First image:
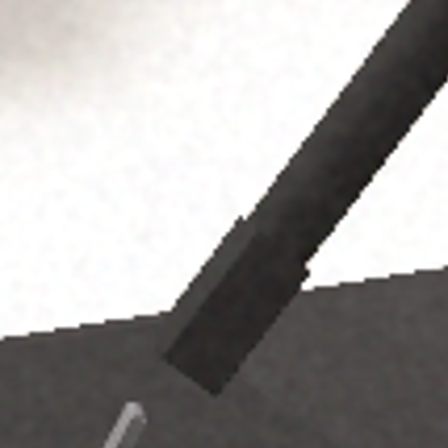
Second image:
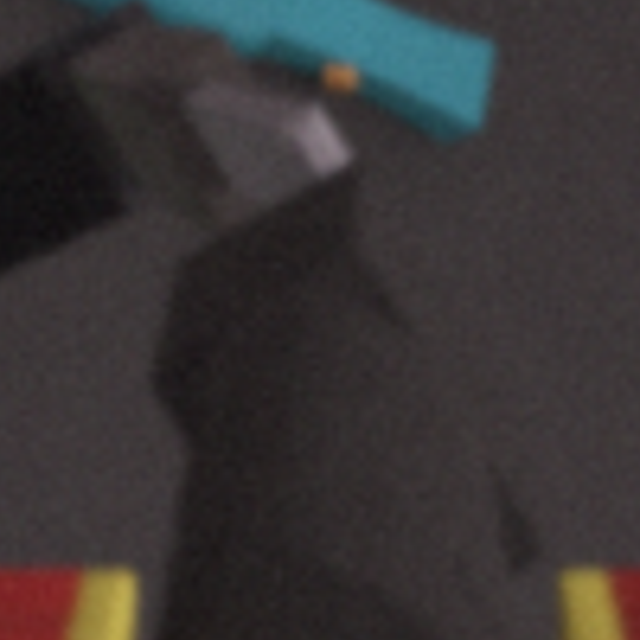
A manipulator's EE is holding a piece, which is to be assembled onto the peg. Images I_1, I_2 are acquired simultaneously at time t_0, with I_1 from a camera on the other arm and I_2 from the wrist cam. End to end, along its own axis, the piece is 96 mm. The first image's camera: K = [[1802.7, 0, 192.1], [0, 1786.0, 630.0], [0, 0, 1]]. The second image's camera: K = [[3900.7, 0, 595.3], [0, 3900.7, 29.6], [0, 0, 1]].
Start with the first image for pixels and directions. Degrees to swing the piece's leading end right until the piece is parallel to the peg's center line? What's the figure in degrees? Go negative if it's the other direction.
9
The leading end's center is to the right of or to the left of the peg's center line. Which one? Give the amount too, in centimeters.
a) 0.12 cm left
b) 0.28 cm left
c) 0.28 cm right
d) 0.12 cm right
c
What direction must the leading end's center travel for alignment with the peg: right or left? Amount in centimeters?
left, 0.28 cm
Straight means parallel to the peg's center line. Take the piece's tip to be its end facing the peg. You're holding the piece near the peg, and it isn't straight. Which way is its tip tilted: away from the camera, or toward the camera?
toward
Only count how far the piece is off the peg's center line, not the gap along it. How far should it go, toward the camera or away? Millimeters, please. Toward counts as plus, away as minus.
+7.6 mm
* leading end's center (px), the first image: (181, 367)
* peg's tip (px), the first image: (138, 409)
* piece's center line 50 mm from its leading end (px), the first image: (379, 105)
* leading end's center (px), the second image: (347, 346)
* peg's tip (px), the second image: (335, 178)
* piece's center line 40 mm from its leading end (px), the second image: (345, 563)
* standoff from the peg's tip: 0.76 cm
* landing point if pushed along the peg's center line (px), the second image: (330, 333)
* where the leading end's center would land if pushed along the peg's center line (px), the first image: (159, 408)
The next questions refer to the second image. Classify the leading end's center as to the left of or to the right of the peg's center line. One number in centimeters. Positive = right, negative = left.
-0.02
